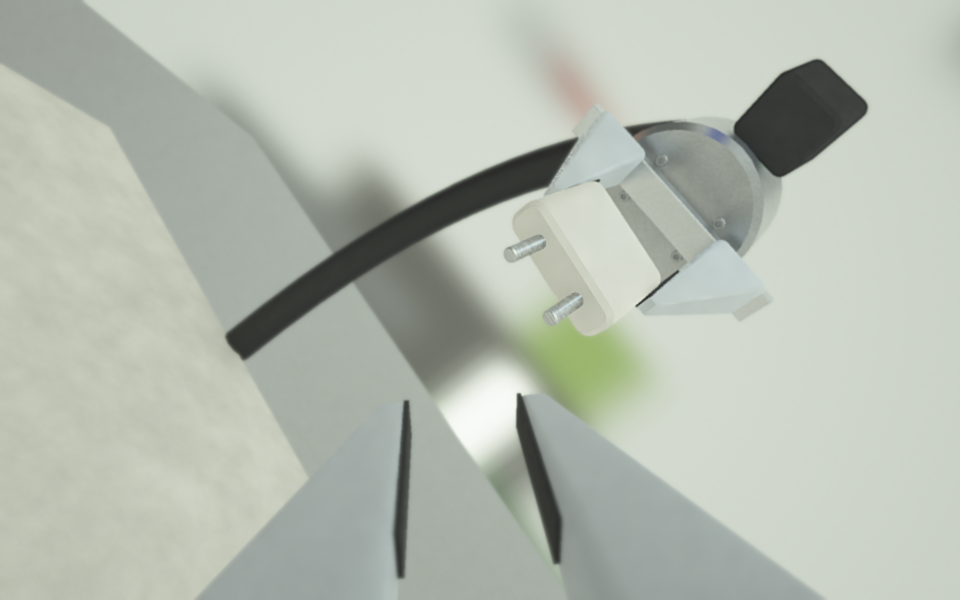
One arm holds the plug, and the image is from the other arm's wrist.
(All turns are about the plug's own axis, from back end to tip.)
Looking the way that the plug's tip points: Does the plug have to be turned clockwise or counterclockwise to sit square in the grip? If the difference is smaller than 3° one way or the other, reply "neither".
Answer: clockwise
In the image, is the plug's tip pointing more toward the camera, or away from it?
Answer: toward
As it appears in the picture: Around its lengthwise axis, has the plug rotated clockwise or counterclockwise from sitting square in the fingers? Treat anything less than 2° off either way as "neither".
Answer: clockwise
